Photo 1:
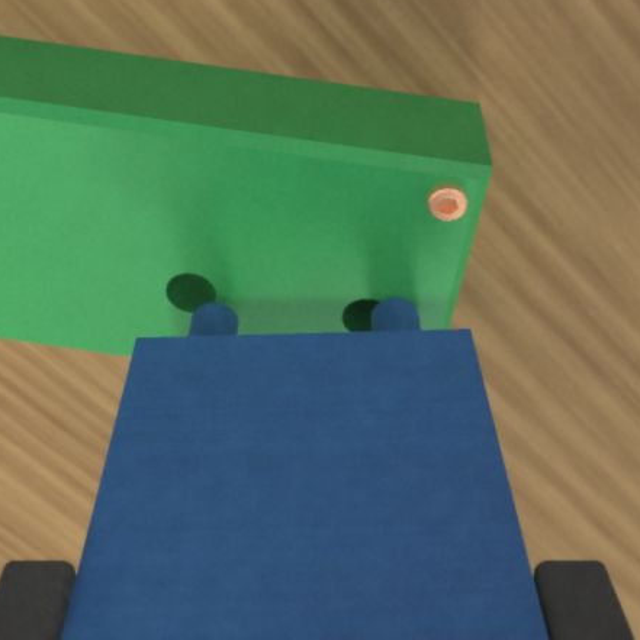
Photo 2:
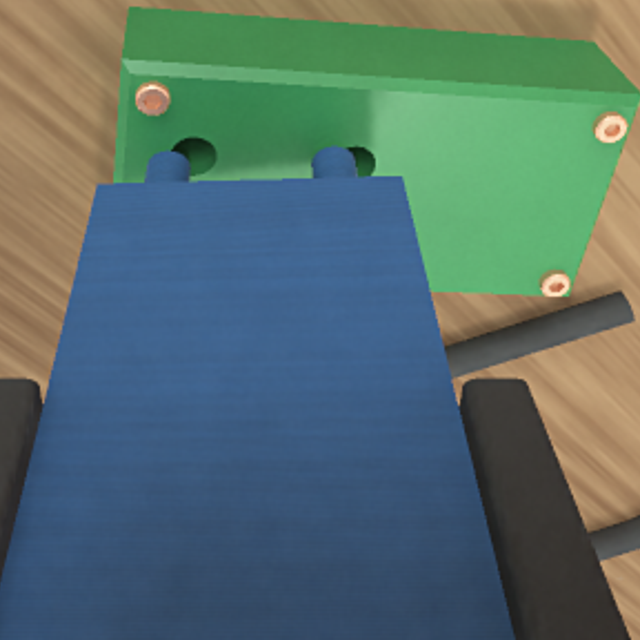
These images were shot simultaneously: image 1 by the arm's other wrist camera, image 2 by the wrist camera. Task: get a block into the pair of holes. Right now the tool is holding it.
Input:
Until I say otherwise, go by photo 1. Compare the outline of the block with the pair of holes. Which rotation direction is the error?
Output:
Counterclockwise
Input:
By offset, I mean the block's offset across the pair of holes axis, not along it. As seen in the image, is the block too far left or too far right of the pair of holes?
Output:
Too far right
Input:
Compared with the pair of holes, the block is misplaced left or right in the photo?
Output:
Right
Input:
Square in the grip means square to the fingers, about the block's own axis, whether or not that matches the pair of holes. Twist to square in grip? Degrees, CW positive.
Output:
+2°
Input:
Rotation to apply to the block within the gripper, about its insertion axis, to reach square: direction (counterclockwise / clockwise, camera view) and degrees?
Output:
clockwise, 2°
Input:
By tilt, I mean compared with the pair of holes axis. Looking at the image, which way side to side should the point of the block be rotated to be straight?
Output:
Right
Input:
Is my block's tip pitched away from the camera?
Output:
Yes.
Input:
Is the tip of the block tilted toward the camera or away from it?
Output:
away
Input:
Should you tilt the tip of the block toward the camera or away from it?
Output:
toward
